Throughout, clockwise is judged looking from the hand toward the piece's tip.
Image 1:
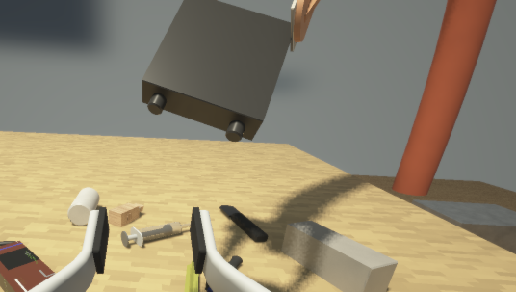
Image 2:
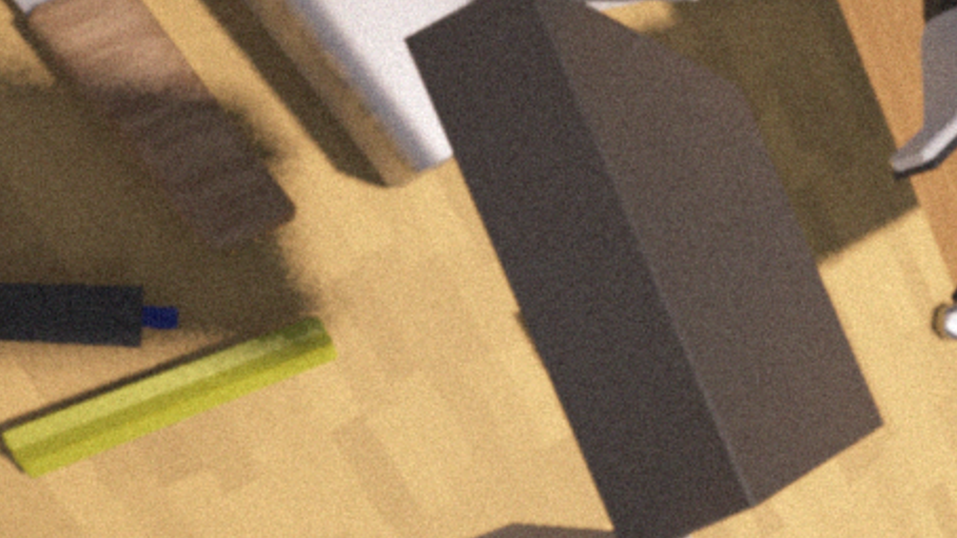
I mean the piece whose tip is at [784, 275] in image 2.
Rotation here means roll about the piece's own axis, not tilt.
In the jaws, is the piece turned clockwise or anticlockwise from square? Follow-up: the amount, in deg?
25° anticlockwise
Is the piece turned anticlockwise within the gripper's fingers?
yes
